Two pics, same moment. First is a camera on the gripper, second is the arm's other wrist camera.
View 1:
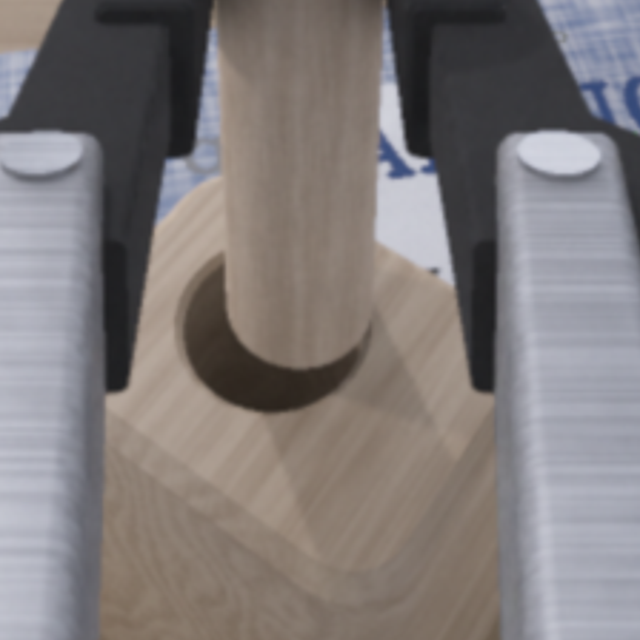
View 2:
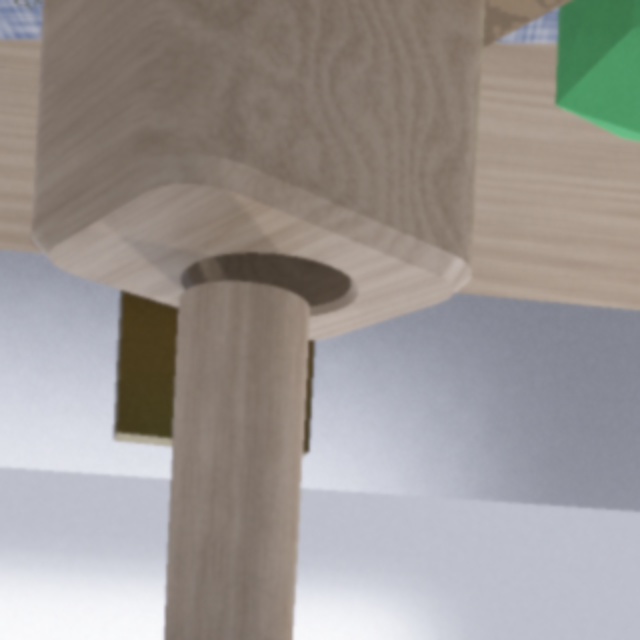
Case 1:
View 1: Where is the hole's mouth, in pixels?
(273, 322)
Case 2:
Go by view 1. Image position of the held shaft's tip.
(300, 300)
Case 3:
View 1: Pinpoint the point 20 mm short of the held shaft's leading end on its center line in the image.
(300, 171)
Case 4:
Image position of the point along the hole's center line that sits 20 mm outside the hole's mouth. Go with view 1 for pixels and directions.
(271, 194)
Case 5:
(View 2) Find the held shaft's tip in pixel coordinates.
(244, 305)
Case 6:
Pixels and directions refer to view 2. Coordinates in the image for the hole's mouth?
(270, 287)
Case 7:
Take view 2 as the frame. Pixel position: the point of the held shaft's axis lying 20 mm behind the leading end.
(236, 477)
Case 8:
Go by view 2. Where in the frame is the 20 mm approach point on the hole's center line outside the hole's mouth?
(261, 460)
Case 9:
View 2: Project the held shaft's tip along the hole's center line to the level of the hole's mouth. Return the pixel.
(245, 289)
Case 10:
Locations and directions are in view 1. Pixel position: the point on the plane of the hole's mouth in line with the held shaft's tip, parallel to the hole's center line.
(300, 311)
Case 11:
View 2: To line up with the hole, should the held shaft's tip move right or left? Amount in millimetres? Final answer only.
Right, 2.8 mm
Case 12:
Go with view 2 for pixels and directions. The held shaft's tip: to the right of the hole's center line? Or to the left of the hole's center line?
Left
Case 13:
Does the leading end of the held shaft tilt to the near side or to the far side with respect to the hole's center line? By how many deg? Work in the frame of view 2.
0.0 deg
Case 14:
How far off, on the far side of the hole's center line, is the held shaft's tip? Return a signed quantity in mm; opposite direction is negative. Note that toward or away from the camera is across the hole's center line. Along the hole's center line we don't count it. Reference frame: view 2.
1.2
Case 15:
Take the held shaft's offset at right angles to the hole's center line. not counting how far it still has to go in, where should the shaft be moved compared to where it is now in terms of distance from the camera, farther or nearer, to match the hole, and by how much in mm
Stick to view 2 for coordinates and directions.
nearer, 1.2 mm
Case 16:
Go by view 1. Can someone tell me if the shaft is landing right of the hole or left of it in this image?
It's landing right of it.
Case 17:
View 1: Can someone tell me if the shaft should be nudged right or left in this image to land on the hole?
It should be nudged left.
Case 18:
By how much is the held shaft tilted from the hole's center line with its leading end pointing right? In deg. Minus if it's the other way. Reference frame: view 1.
0.0
